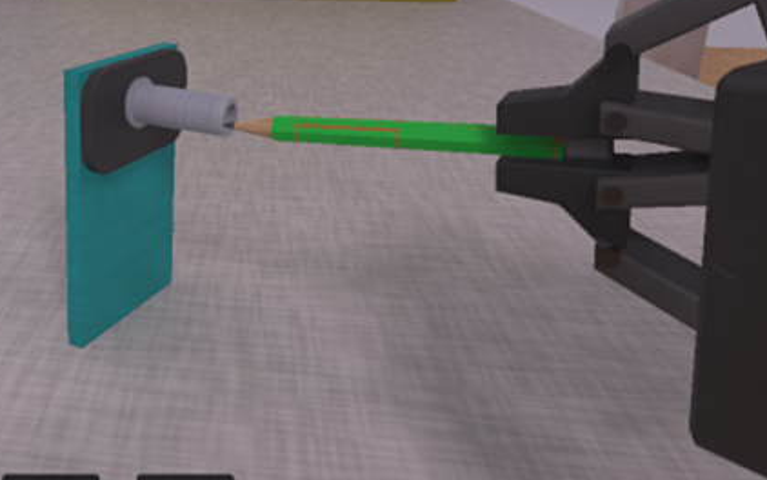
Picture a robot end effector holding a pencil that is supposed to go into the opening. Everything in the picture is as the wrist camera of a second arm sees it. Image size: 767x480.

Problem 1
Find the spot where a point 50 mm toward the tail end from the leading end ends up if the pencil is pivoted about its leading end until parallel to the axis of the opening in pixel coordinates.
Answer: (388, 153)
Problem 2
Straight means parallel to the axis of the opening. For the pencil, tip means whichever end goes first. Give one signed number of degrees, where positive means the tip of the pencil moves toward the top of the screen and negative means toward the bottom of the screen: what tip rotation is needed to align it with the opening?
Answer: 6
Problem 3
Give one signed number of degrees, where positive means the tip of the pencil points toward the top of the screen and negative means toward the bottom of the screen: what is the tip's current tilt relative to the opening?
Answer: -6
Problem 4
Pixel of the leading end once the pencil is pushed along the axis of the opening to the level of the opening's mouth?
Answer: (219, 124)
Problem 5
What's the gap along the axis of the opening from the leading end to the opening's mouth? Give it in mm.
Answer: 1.1 mm
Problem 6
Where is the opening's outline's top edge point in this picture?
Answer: (232, 103)
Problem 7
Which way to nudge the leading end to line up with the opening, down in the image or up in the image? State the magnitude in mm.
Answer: up, 2.7 mm
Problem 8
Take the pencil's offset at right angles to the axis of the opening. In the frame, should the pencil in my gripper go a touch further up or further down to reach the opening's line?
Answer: up
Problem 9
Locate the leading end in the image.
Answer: (222, 125)
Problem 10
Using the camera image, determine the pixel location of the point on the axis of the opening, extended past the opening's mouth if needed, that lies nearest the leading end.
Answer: (233, 118)
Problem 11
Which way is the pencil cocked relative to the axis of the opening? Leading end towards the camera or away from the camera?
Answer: away
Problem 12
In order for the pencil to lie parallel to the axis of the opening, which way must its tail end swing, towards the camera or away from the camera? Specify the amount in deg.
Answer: away, 2°
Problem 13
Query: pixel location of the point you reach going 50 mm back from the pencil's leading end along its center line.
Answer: (389, 134)
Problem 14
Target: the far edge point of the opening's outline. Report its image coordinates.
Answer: (236, 118)
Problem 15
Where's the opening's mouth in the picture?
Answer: (230, 117)
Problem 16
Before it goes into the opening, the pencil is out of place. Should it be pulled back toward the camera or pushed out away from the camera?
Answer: Pushed out
